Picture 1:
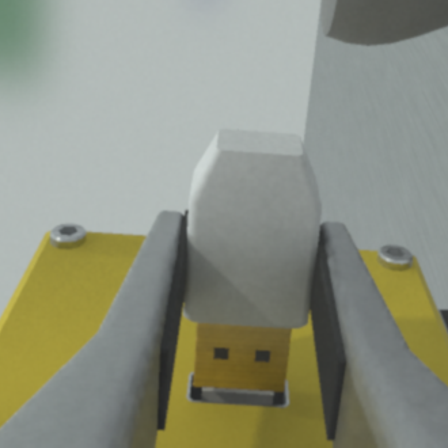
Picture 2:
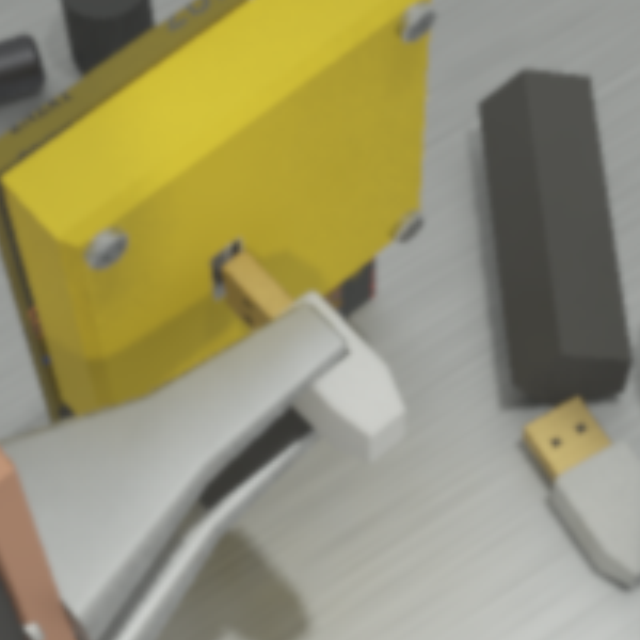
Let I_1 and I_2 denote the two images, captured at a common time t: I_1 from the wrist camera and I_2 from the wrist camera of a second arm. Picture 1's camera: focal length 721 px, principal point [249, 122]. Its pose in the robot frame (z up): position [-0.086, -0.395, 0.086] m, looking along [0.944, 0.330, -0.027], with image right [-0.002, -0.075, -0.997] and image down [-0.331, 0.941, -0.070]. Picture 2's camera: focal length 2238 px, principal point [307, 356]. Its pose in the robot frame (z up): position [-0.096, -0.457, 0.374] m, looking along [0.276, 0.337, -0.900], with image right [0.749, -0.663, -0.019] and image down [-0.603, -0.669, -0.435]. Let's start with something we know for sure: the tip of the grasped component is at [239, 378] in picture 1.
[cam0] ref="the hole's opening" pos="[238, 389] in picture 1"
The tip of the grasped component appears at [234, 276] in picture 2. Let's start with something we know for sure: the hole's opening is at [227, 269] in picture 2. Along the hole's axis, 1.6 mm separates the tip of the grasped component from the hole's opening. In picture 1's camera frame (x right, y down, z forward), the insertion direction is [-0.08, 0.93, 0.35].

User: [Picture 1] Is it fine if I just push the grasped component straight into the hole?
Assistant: Yes. It's lined up and straight, so slide it straight in.
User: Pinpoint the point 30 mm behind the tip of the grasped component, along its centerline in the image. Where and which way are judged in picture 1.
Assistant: [256, 173]
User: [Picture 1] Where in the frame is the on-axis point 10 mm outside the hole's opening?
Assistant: [243, 326]
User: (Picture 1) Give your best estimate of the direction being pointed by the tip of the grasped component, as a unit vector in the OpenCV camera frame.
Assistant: [-0.08, 0.93, 0.35]
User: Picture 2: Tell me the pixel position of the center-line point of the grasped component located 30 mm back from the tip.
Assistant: [368, 417]
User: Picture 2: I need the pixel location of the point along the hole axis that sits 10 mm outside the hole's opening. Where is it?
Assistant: [270, 315]
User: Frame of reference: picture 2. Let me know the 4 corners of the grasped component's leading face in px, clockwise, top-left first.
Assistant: [220, 266], [244, 248], [248, 286], [225, 303]
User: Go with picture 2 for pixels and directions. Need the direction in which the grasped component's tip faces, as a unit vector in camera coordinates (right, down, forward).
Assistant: [-0.65, -0.68, 0.34]
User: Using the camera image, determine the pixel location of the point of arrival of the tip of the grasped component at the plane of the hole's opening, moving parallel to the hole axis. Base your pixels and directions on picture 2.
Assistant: [227, 269]
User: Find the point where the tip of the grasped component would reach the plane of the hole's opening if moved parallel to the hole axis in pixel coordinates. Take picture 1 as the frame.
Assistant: [238, 388]
